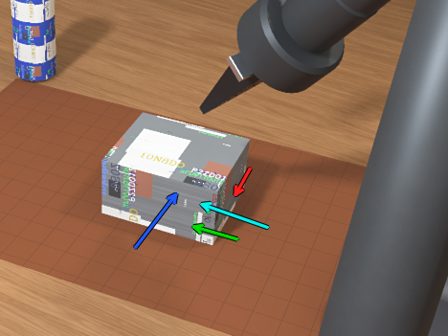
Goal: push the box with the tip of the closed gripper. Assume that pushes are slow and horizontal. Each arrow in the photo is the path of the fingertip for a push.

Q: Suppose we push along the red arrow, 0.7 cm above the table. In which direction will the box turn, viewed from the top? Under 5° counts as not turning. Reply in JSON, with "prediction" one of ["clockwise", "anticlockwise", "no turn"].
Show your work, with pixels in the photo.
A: The push goes from (249, 168) to (235, 194).
In the photo, it goes mostly down.
The center of mass is at (176, 175). Projected to the push's height, it's at (174, 196).
The push's line passes right of the center of mass.
Pushing down, right of the center of mass, turns it clockwise.
Answer: {"prediction": "clockwise"}
